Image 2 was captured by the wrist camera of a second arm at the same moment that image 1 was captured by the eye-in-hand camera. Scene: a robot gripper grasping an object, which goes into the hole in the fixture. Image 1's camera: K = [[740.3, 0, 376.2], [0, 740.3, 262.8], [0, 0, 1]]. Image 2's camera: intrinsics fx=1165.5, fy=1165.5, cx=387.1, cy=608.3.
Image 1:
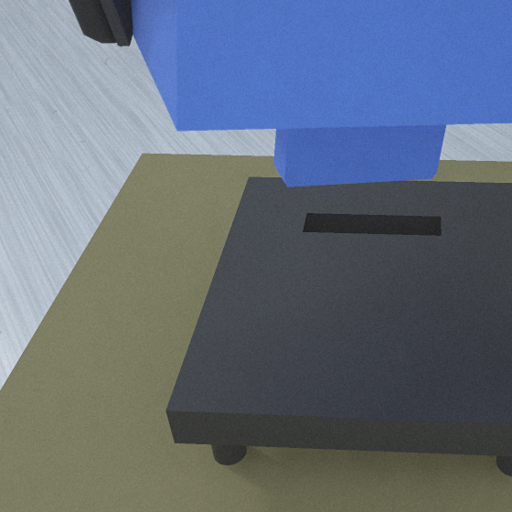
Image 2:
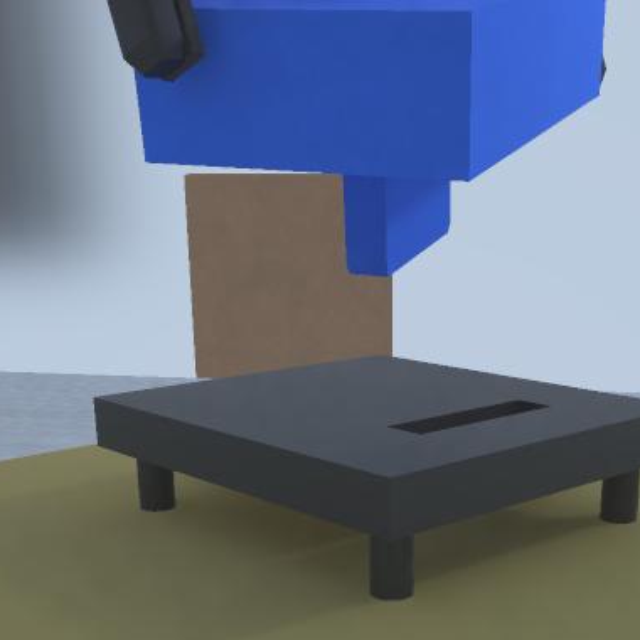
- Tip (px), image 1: (356, 175)
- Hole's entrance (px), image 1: (372, 224)
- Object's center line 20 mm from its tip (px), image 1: (375, 38)
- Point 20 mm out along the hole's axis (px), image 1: (371, 122)
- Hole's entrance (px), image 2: (472, 416)
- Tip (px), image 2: (401, 252)
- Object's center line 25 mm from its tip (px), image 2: (398, 38)
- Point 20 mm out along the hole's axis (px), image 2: (476, 250)
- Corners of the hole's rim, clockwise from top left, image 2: (386, 426), (518, 399), (552, 406), (420, 434)
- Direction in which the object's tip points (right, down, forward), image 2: [0.02, 0.85, 0.52]
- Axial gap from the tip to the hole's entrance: 19.0 mm
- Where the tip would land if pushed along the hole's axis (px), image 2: (400, 398)
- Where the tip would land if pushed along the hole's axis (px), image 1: (358, 275)

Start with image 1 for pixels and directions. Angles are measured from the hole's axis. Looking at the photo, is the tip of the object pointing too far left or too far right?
It's pointing too far left.

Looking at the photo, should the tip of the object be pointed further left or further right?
It should be pointed further right.

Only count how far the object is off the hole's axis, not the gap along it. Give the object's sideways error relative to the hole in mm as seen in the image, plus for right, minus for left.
-2.5 mm

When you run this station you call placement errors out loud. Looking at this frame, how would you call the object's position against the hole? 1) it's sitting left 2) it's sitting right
1

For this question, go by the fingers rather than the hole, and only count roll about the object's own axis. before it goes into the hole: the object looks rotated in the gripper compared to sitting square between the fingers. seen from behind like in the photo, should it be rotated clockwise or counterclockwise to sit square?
clockwise

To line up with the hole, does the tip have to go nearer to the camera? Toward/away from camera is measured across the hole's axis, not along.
No

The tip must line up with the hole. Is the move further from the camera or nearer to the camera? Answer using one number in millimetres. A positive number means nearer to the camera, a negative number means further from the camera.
-14.4

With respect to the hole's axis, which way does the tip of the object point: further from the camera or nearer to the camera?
Nearer

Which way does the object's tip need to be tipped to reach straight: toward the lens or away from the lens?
Away from the lens, by 6.2°.

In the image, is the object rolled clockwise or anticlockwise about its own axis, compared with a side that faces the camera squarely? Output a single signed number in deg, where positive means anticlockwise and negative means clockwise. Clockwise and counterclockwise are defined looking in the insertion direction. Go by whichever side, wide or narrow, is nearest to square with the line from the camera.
+24.9

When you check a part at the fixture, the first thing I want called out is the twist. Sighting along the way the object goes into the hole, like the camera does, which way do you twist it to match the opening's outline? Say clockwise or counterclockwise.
clockwise

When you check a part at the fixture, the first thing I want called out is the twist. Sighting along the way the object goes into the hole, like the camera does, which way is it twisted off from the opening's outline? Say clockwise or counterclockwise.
counterclockwise

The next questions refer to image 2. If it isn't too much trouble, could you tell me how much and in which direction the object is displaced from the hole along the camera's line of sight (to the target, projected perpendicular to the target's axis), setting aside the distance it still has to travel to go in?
11.3 mm away from the camera

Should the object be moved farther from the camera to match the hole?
No
